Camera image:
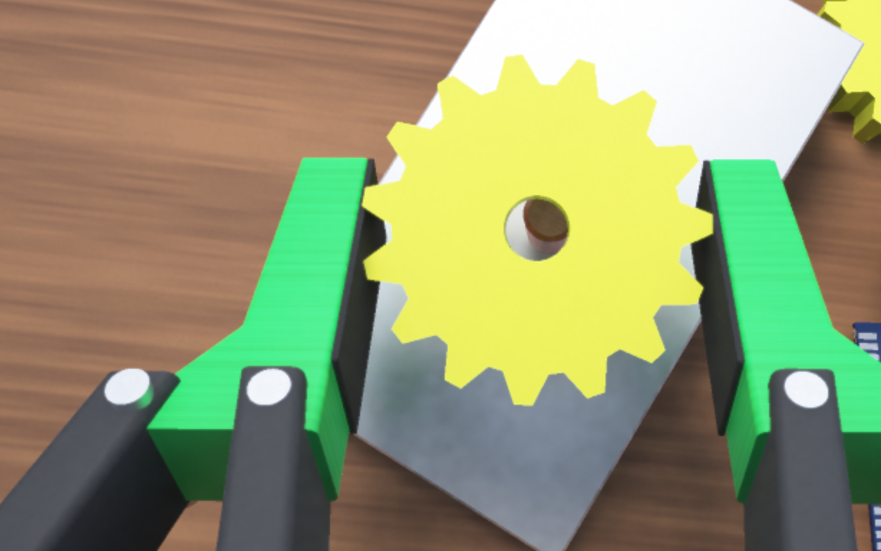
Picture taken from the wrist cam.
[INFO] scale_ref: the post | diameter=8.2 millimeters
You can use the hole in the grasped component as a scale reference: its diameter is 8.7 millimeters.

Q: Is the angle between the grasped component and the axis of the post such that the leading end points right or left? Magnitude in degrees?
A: Left, 1°
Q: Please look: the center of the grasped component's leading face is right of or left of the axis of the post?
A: Left
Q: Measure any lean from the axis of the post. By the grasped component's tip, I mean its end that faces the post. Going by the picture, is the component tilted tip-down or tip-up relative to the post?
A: tip-up
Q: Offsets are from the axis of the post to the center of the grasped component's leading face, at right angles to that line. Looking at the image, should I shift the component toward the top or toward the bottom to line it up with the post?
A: Shift it toward the top of the image.
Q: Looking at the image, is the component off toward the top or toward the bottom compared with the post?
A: It's off toward the bottom of the image.
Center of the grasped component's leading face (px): x=536, y=230
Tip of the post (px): x=550, y=213
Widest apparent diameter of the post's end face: 45 px
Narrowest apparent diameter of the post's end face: 45 px
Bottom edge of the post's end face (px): x=550, y=236
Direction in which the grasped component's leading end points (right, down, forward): [0.00, 0.03, 1.00]
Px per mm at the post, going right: 6.9
